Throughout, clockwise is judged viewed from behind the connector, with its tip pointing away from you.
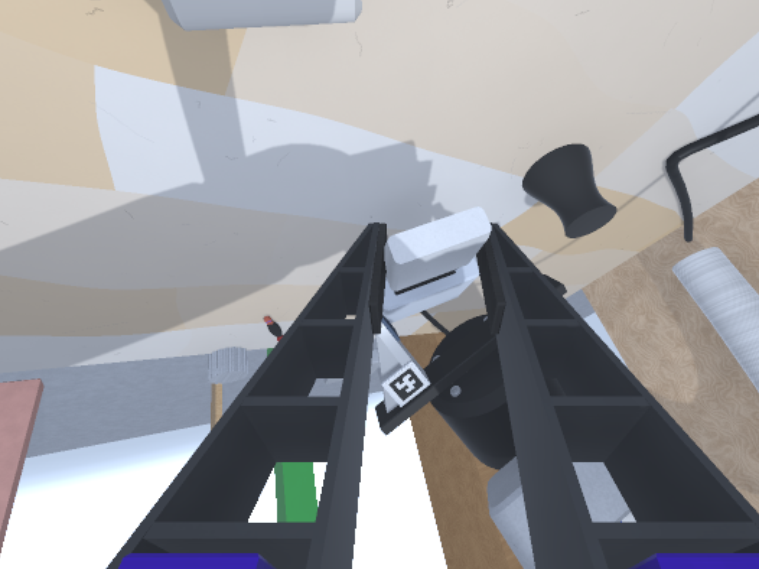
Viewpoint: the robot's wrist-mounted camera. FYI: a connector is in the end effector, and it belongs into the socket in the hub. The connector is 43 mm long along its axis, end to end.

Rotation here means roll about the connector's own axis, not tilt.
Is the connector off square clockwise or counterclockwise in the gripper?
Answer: Counterclockwise
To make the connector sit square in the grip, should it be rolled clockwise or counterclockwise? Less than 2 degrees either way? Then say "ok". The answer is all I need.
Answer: Clockwise
